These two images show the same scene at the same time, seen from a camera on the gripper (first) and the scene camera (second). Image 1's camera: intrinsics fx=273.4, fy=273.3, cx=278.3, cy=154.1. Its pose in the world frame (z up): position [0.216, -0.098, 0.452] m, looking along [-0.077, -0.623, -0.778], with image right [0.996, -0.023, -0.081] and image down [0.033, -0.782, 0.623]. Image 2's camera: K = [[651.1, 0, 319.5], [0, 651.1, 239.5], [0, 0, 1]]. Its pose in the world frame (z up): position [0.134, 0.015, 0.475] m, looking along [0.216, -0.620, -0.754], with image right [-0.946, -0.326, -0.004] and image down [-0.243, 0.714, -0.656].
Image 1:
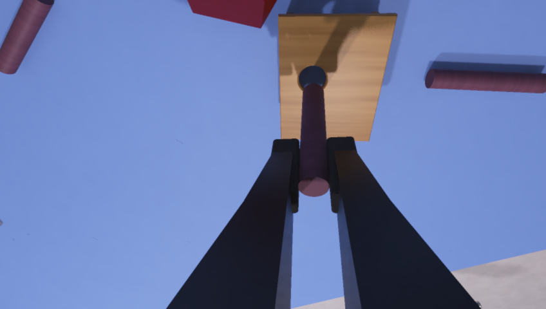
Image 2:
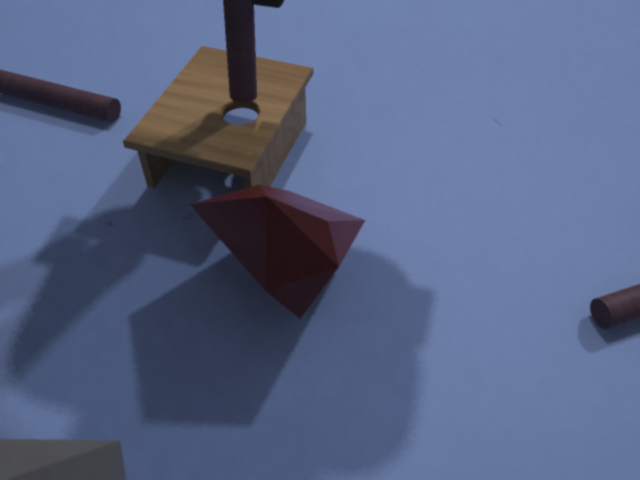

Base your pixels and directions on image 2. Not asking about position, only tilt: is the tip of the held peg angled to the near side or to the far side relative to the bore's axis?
Near side
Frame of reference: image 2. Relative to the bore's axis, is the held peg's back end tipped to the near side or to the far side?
Far side
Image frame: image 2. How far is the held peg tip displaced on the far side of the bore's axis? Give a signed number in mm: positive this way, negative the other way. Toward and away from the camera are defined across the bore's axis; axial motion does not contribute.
4
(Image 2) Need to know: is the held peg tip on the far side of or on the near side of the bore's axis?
Far side
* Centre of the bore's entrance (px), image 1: [312, 79]
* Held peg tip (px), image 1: [313, 92]
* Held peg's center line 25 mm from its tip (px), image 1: [313, 126]
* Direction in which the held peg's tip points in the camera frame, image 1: [0.09, -0.69, 0.72]
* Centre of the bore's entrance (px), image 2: [240, 112]
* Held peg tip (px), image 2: [243, 95]
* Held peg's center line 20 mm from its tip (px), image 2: [240, 42]
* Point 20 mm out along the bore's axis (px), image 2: [234, 62]
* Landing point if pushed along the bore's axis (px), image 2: [244, 103]
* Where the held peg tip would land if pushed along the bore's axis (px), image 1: [313, 89]
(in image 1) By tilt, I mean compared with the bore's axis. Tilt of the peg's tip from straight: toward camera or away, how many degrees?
Toward, 5°
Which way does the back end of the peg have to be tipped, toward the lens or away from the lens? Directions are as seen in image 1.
Toward the lens
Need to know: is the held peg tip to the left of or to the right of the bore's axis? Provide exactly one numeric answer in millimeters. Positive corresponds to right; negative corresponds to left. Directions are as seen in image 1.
0
